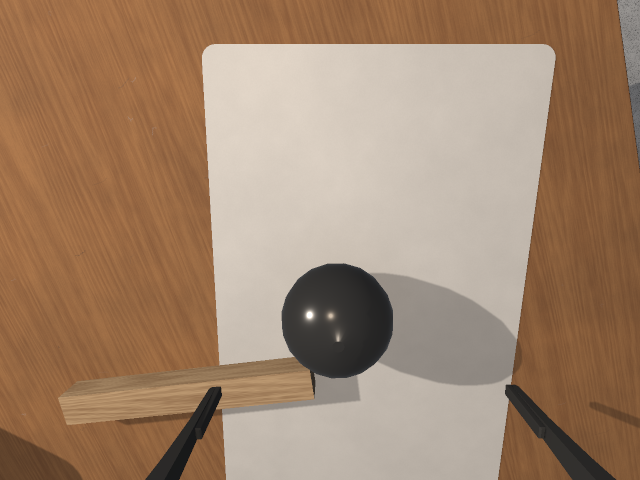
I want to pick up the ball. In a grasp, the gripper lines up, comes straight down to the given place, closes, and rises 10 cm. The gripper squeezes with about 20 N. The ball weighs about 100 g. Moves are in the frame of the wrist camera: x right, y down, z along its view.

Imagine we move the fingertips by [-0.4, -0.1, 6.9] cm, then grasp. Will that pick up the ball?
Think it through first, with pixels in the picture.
Open fingertips: [248, 336] and [433, 334]
Their height above the table: 5.7 cm
Way in: clear.
The fingers overlap it by 1.2 cm from their tips.
They meet a corner or a slope.
That's too steep for friction to hold.
Answer: No
